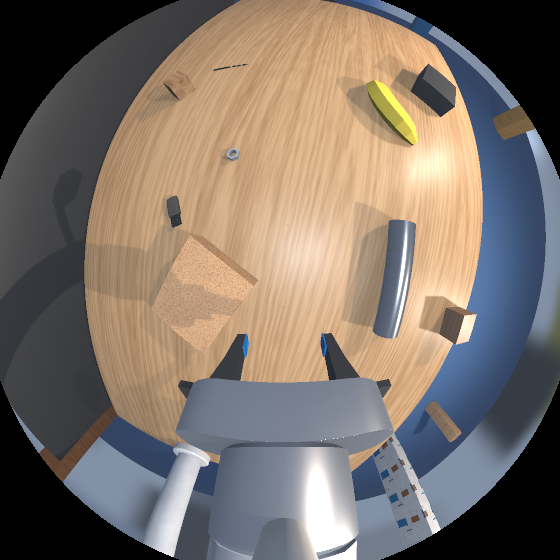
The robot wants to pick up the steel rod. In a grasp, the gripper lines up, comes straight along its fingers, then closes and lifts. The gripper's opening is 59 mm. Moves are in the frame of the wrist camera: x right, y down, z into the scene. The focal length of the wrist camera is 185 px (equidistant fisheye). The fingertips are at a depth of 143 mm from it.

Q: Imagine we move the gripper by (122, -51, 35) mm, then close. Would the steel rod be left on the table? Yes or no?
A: No

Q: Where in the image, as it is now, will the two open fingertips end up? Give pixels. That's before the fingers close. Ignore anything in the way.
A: (371, 276) and (412, 276)

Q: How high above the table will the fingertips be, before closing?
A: 9 mm
